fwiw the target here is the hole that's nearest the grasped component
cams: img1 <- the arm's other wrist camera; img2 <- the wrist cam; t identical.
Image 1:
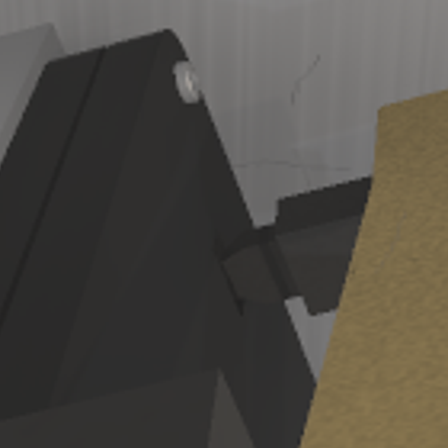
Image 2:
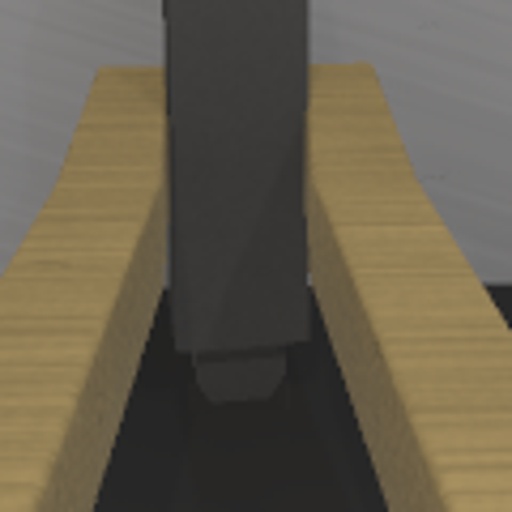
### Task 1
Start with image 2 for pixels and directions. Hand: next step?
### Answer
Turn the grasped component 7.1° clockwise, as seen from its back end. Then push it straight in.
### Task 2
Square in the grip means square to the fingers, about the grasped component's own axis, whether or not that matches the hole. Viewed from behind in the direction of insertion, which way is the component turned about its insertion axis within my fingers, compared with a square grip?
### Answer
Anticlockwise
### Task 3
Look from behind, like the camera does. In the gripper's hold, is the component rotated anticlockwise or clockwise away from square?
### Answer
It's rotated anticlockwise by 7.1 degrees.
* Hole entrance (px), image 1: (229, 274)
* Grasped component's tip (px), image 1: (231, 273)
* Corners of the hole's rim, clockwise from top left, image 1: (216, 228), (245, 297), (241, 318), (213, 249)
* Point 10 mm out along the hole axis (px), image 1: (325, 250)
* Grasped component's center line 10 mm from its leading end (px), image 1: (327, 250)
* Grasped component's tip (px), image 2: (239, 393)
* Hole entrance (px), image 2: (238, 395)
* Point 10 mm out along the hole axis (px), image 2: (237, 290)
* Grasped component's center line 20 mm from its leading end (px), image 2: (236, 179)
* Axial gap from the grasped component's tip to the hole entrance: 0 mm
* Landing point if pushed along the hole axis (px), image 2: (239, 395)
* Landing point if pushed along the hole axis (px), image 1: (229, 274)
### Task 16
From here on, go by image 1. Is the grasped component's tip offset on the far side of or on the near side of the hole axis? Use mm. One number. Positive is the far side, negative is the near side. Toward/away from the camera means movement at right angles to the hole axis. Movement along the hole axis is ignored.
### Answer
0
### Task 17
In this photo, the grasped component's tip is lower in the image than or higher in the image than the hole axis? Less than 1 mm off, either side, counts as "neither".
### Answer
neither
